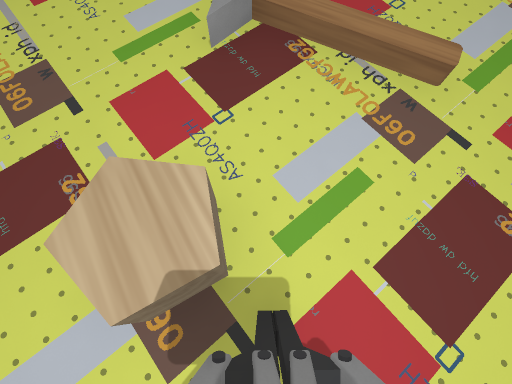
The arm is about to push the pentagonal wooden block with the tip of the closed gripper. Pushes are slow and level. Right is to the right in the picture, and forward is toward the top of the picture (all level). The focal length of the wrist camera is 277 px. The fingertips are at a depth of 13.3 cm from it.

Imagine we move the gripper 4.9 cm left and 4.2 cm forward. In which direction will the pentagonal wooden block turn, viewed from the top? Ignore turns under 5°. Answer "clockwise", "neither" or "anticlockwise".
anticlockwise

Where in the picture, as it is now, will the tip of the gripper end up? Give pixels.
[179, 235]
